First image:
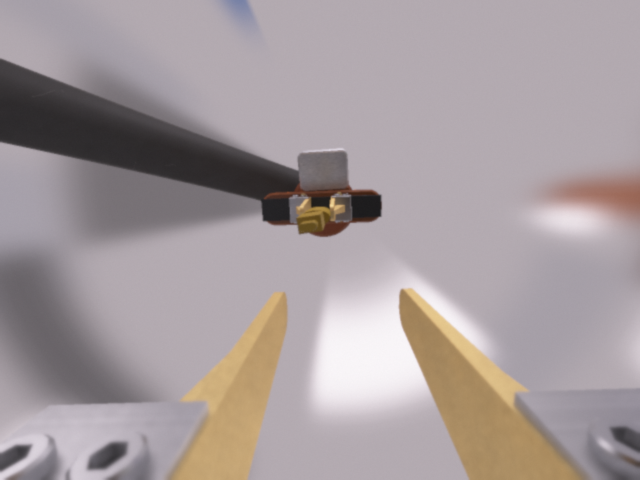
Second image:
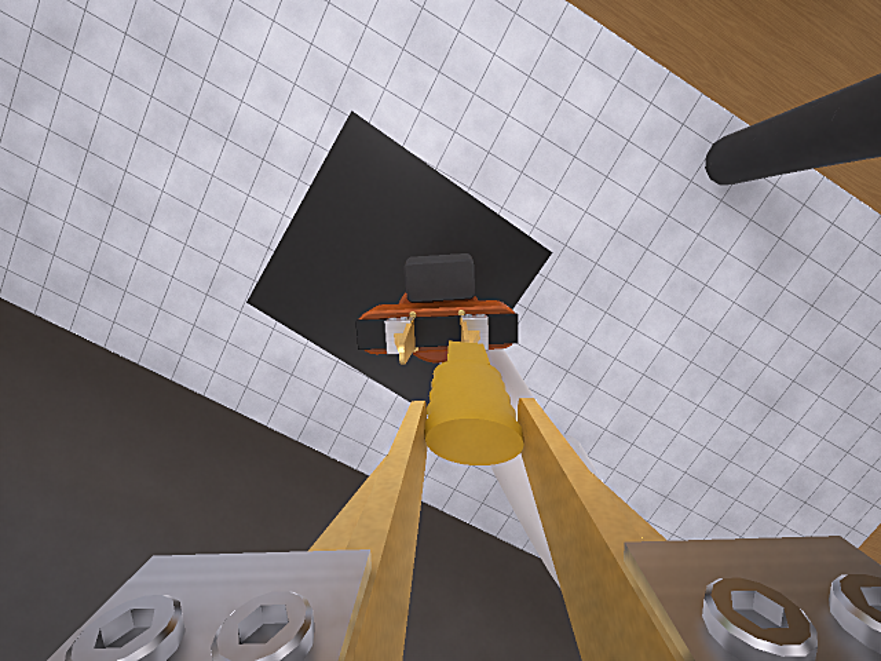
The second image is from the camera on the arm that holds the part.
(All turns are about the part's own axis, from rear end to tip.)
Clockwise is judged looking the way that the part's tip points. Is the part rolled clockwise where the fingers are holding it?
yes

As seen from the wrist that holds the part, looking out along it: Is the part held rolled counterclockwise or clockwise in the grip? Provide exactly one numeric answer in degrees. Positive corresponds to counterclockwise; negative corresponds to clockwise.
-6
